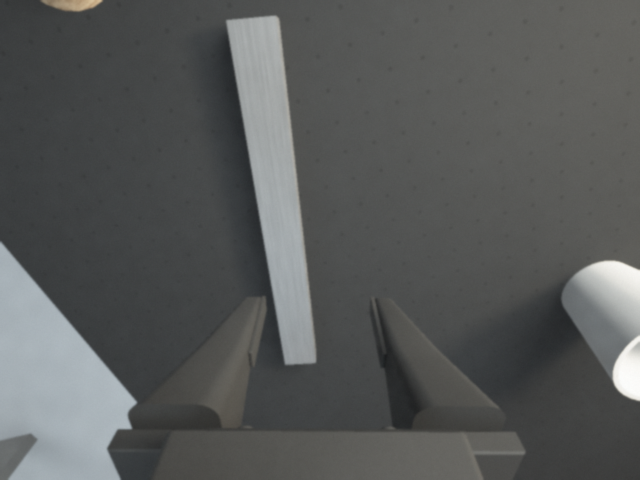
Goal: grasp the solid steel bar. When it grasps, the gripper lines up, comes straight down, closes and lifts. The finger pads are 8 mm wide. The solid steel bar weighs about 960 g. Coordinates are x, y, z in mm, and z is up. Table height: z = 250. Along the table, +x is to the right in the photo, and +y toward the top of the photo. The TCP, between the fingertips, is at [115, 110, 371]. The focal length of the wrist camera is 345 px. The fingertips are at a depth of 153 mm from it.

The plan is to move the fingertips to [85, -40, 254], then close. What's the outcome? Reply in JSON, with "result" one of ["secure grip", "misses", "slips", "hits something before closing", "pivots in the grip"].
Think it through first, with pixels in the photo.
Open fingertips: [262, 352] and [311, 352]
Their height above the table: 4 mm
Way in: a finger hits the solid steel bar at [311, 363].
Answer: {"result": "hits something before closing"}

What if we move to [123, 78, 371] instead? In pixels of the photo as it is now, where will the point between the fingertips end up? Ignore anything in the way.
[335, 355]

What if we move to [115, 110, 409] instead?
[317, 370]

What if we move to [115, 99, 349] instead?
[318, 292]

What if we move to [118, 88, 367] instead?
[325, 333]

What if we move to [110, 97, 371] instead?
[307, 325]

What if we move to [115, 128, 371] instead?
[317, 267]

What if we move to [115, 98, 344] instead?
[318, 288]

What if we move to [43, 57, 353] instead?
[190, 356]
